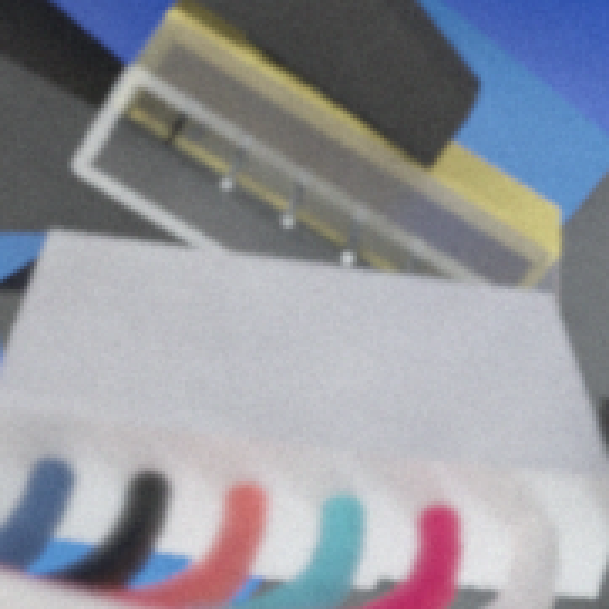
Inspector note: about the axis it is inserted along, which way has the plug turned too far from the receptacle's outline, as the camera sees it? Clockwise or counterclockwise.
counterclockwise
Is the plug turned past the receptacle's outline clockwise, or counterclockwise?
counterclockwise
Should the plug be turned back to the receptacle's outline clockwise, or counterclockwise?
clockwise
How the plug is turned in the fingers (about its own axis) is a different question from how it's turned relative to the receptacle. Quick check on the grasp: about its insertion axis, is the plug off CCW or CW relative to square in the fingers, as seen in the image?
CW
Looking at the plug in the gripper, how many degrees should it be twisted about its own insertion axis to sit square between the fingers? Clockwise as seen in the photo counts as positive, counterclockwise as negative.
-7.9°
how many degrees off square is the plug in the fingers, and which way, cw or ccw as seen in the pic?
7.9° cw
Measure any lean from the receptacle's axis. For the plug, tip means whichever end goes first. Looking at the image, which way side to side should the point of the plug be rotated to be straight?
Right
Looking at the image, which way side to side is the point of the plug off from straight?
Left
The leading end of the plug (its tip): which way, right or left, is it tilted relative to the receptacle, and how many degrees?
Left, 7.6°
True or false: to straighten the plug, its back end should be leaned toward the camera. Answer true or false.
false
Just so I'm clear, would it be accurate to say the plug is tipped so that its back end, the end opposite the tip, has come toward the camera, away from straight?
Yes
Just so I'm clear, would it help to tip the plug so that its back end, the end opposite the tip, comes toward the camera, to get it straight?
No
